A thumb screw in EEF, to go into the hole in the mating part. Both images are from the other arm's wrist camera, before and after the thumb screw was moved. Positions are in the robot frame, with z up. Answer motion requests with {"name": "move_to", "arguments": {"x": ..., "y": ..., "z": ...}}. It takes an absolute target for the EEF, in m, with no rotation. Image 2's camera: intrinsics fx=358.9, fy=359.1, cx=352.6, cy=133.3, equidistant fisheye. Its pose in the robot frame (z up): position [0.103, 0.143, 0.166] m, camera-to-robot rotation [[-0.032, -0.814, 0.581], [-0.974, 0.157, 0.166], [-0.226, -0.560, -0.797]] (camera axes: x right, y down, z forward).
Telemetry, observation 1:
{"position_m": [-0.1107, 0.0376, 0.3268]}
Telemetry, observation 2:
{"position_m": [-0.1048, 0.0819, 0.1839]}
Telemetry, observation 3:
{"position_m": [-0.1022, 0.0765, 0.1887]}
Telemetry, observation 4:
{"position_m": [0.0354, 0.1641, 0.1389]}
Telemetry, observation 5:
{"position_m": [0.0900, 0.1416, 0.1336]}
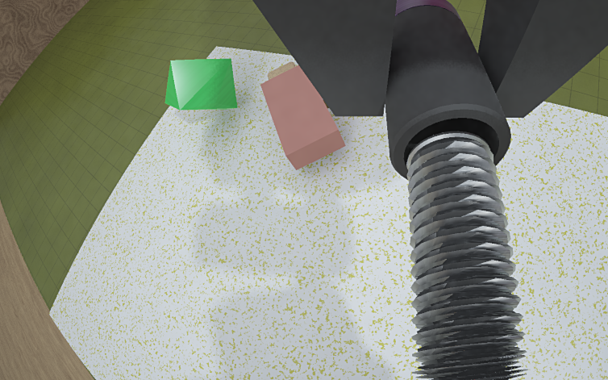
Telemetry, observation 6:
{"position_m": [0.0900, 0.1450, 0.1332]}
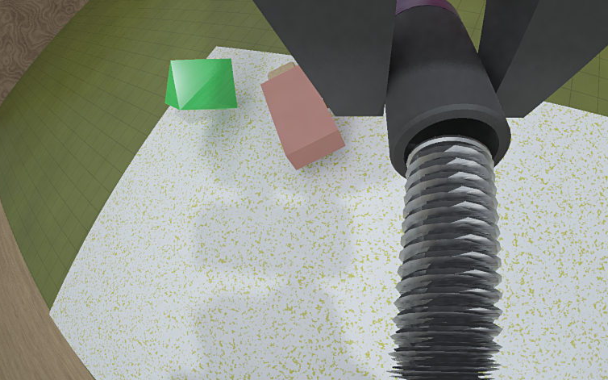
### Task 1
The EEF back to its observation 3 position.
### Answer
{"name": "move_to", "arguments": {"x": -0.1022, "y": 0.0765, "z": 0.1887}}
